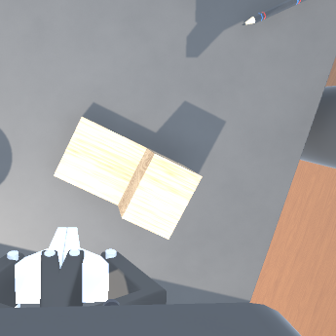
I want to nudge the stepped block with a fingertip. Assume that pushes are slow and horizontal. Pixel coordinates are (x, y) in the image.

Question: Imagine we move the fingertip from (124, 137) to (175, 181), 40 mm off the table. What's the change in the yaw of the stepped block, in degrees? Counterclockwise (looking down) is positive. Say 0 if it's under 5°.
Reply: -34
